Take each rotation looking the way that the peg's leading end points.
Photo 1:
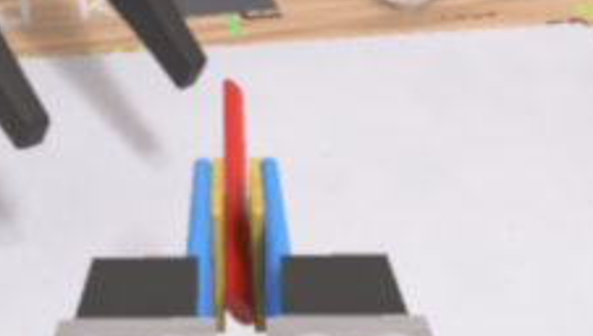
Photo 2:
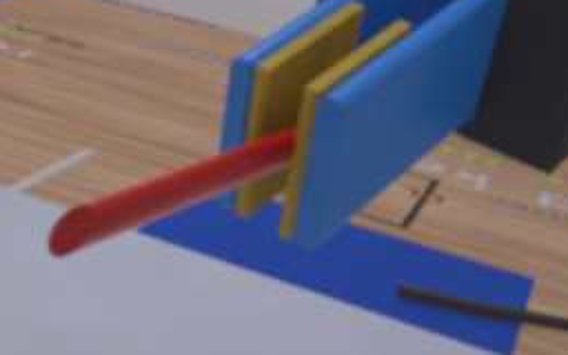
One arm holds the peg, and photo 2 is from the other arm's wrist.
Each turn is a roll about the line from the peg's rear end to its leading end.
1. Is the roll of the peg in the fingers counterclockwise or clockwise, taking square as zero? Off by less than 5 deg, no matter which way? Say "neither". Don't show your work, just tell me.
counterclockwise
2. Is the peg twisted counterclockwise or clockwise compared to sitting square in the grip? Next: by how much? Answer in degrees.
counterclockwise, 28 deg
